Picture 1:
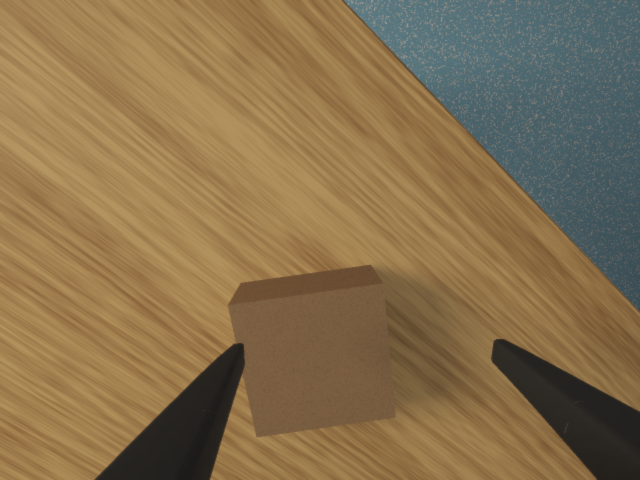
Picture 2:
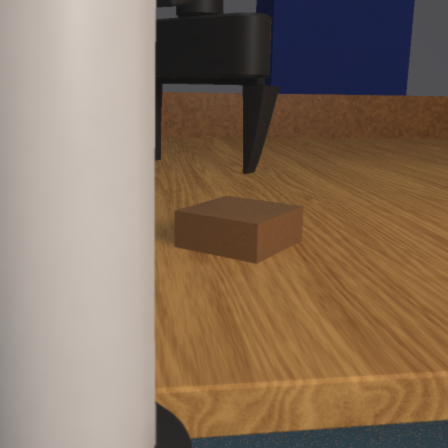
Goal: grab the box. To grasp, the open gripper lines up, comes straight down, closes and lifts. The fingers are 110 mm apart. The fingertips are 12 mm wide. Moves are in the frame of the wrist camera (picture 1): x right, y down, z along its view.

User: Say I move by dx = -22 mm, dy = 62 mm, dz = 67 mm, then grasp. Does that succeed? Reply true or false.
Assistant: true
